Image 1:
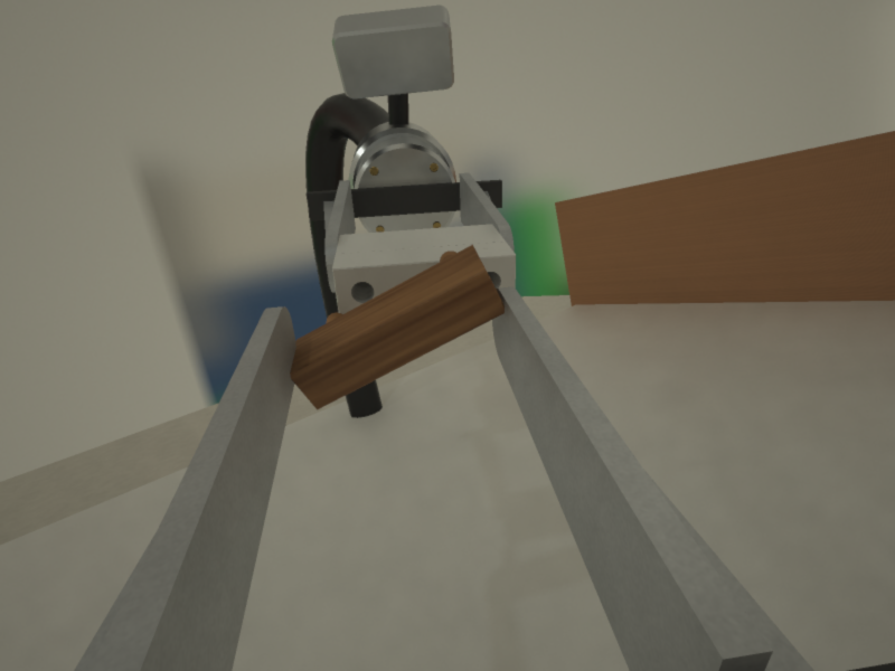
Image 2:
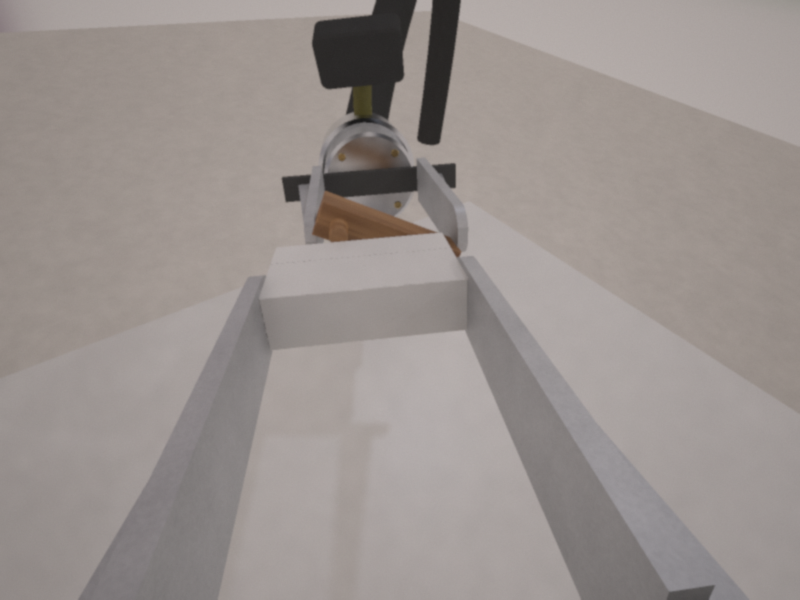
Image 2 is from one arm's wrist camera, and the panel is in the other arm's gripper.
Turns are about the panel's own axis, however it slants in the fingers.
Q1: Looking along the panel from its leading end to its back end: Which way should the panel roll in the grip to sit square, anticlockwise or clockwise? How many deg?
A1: Anticlockwise, 25°
